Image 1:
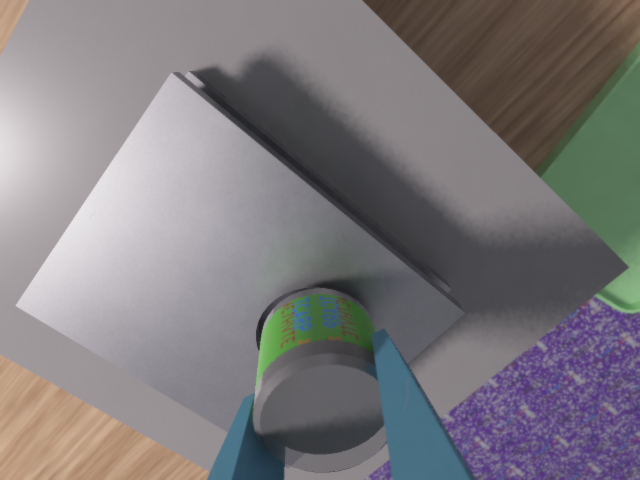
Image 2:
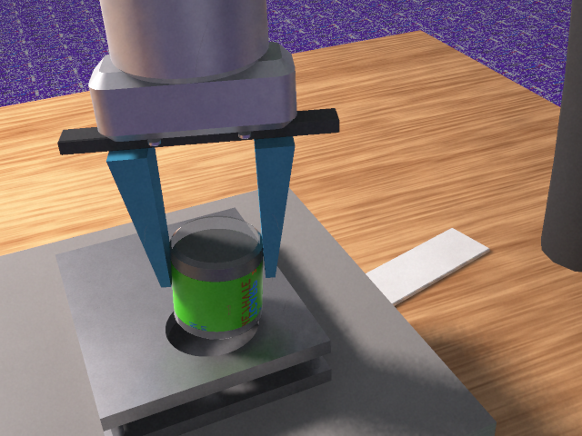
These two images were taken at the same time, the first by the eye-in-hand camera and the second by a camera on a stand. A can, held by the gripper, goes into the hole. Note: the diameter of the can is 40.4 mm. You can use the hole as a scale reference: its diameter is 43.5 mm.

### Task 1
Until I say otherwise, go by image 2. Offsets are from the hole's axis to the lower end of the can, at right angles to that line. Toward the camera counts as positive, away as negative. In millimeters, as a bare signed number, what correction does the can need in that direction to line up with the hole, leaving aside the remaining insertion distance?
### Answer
2.2
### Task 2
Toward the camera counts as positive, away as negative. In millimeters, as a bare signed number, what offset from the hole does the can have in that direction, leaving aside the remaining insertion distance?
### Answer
-2.2
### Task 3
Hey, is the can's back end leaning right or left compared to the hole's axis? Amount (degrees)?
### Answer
4.6° right
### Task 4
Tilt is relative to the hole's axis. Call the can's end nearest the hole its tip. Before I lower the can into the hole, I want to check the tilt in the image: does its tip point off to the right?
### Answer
No
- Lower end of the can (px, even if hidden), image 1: [318, 336]
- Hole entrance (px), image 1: [314, 338]
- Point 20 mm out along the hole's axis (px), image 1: [313, 374]
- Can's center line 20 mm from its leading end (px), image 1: [322, 371]
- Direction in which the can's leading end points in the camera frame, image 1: [-0.07, -0.34, 0.94]
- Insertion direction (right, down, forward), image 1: [0.00, -0.38, 0.92]
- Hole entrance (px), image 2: [212, 323]
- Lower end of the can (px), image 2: [218, 312]
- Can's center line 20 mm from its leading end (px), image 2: [217, 278]
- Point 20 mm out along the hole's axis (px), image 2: [207, 289]
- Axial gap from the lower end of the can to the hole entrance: 3.9 mm
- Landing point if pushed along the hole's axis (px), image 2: [219, 319]
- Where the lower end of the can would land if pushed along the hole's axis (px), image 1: [318, 330]
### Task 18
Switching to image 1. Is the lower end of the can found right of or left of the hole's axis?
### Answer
Right
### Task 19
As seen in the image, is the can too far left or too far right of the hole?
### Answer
Too far right
